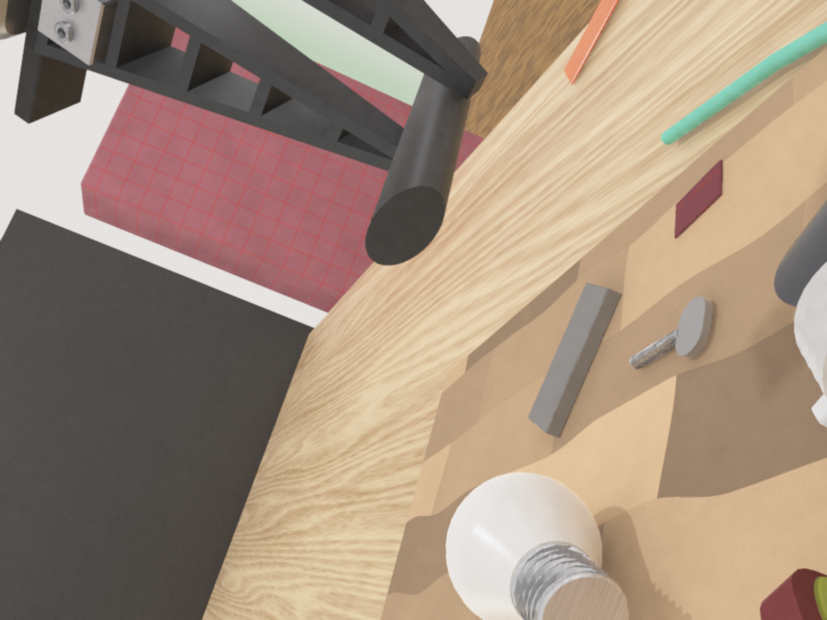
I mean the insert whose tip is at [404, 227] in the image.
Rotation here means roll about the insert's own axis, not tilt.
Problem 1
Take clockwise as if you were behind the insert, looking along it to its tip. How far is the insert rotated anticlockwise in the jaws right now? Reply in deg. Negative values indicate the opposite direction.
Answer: 13
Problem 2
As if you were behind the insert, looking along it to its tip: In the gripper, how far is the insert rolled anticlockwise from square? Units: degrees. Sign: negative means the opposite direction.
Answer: 13
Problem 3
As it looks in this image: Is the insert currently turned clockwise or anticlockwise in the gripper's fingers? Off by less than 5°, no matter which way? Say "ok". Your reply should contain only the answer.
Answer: clockwise
